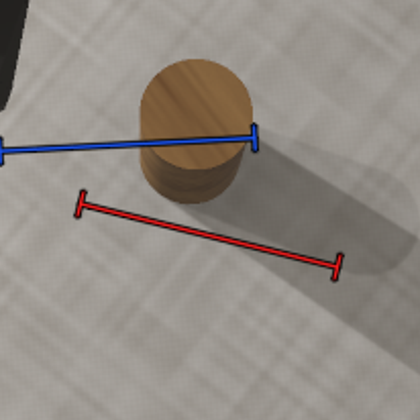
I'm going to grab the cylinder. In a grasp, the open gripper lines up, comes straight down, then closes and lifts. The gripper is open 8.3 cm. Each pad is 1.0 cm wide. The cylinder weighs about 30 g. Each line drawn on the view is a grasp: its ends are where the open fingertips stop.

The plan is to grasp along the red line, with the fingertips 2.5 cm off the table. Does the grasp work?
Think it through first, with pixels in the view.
Open fingertips: [80, 203] and [337, 267]
Way in: clear.
Between the pads: nothing. They close 0.7 cm to the side of it.
Answer: No
